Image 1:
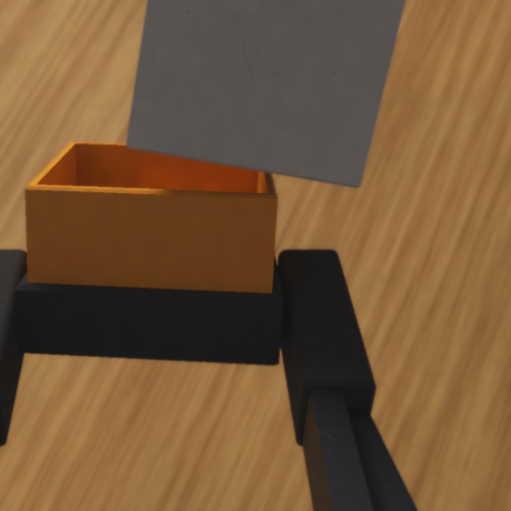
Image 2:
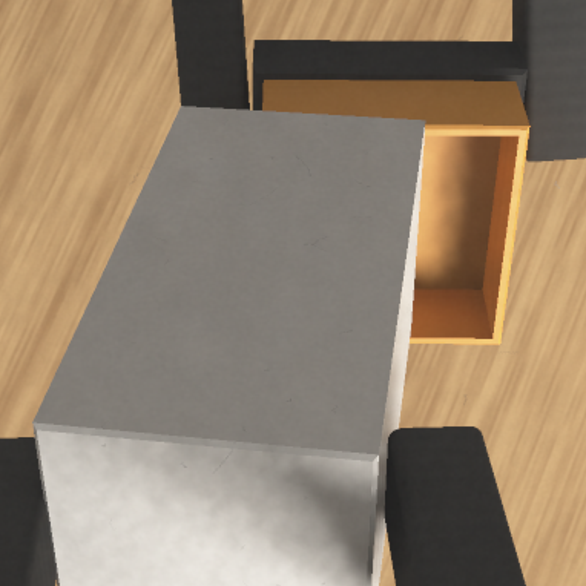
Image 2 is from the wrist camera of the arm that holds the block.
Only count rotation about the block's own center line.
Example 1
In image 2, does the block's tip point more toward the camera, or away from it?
away
